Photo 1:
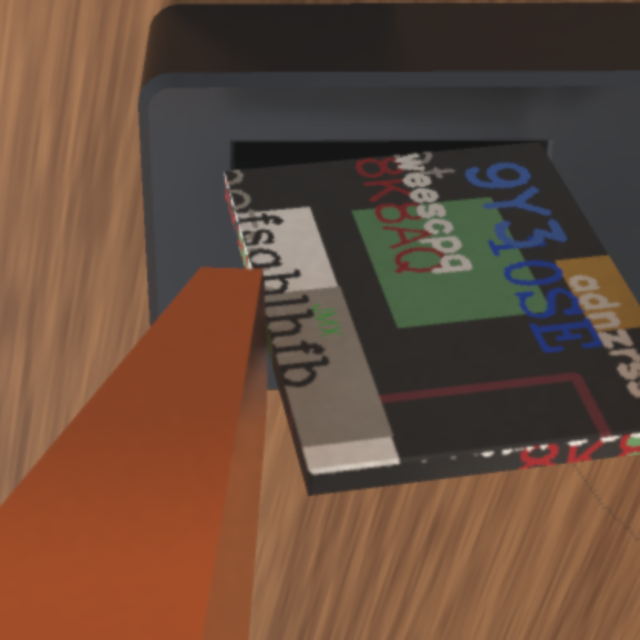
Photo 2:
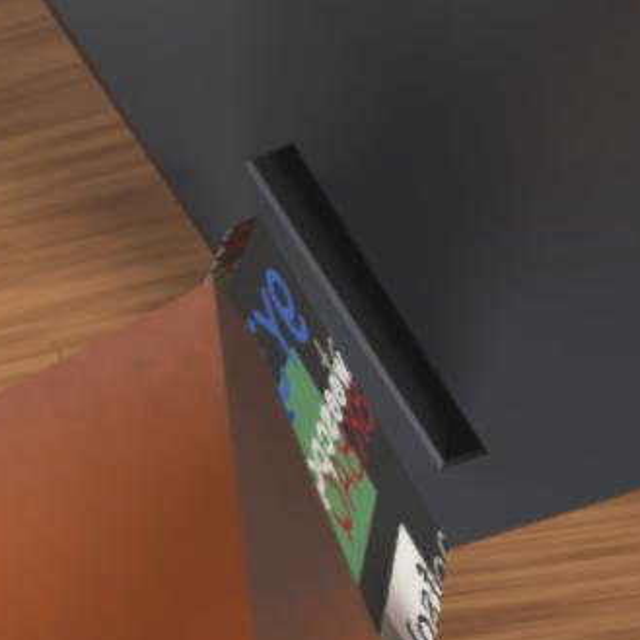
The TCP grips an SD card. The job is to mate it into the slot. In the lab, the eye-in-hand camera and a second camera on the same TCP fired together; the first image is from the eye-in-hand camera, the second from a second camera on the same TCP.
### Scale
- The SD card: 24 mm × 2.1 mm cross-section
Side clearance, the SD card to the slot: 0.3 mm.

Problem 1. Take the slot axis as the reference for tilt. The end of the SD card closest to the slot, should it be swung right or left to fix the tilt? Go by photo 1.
It should be swung right.
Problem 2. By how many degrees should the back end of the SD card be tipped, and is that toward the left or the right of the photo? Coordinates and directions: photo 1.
8°, toward the left.
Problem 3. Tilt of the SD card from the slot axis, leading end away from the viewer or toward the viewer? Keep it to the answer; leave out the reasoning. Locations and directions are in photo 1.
Toward
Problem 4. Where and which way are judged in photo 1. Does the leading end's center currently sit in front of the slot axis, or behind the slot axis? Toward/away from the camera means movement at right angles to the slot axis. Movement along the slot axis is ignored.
In front
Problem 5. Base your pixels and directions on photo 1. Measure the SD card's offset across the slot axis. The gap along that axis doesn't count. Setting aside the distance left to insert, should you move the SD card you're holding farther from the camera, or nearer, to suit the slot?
Farther
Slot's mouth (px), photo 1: (391, 158)
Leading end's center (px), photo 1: (383, 166)
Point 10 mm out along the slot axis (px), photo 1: (401, 221)
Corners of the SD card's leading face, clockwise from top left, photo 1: (223, 169), (538, 140), (535, 164), (224, 193)
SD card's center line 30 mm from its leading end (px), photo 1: (502, 436)
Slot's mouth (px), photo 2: (371, 314)
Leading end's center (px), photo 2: (341, 390)
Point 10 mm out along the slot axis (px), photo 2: (353, 414)
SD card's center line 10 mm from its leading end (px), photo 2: (321, 470)
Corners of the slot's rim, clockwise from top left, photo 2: (250, 164), (290, 145), (481, 451), (443, 464)
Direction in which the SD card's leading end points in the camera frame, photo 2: [0.25, -0.50, 0.83]
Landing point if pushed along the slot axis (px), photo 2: (351, 338)
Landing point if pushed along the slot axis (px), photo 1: (378, 135)
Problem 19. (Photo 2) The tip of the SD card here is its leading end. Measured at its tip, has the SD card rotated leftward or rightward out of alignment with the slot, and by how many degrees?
Rightward, 2°
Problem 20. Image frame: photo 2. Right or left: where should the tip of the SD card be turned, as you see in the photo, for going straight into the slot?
left
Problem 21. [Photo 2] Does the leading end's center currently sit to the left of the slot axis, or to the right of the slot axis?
Left
